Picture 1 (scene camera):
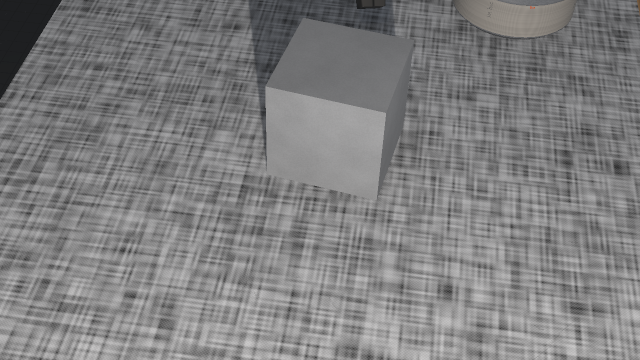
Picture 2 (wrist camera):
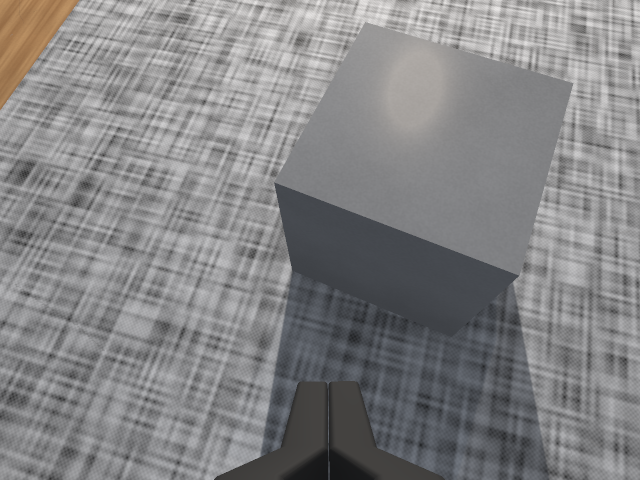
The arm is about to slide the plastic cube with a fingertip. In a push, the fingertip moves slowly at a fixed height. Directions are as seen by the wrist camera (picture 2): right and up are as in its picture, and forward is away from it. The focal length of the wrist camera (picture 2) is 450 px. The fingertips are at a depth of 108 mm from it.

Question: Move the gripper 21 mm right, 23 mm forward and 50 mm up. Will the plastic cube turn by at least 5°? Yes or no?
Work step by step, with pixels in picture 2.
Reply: The push goes from (328, 417) to (400, 215).
In picture 2, it goes mostly up.
The center of mass is at (411, 191). Projected to the push's height, it's at (420, 163).
The push's line passes through the center of mass.
Pushing up, through the center of mass, slides it with almost no turn.
Answer: No
